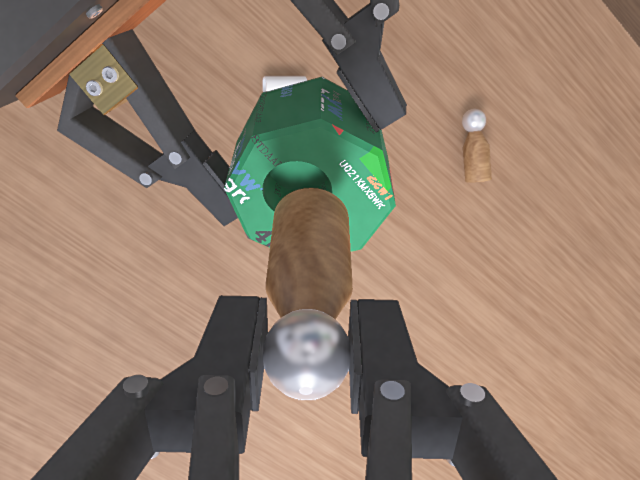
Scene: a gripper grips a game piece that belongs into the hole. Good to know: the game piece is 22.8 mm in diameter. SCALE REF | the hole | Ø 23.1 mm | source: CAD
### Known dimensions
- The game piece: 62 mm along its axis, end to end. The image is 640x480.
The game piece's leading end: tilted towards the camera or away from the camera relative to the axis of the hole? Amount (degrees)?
away, 0.4°

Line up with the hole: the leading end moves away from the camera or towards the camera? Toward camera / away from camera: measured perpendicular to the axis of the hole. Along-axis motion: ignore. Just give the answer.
away

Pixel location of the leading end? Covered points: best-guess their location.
(311, 218)

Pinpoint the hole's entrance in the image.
(297, 191)

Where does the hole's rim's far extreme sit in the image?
(295, 219)

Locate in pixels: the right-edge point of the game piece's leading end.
(346, 220)

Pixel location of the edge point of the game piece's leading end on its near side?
(313, 188)

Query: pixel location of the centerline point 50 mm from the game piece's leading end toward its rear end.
(307, 346)

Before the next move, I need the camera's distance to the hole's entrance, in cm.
18.4 cm

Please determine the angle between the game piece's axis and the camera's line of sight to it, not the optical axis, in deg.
36.4°

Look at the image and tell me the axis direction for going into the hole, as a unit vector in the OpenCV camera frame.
[0.01, -0.63, 0.78]

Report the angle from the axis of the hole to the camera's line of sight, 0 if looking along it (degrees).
34.1°

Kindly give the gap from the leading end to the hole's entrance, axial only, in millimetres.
17 mm

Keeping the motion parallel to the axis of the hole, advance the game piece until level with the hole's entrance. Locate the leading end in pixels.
(312, 187)

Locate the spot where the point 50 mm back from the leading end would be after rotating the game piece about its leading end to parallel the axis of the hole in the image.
(305, 346)

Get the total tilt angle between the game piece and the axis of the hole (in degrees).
0.6°
